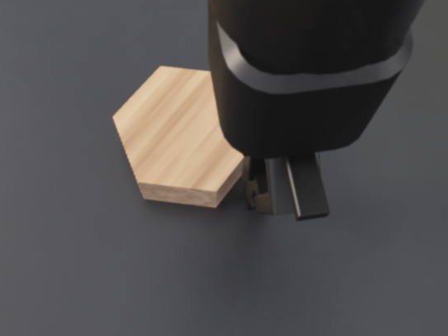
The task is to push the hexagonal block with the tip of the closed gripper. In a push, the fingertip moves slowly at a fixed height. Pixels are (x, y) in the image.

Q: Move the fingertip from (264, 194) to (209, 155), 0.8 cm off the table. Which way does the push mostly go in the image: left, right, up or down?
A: left

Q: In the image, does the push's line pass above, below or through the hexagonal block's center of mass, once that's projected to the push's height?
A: Through it

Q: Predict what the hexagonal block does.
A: It slides along with almost no turn.
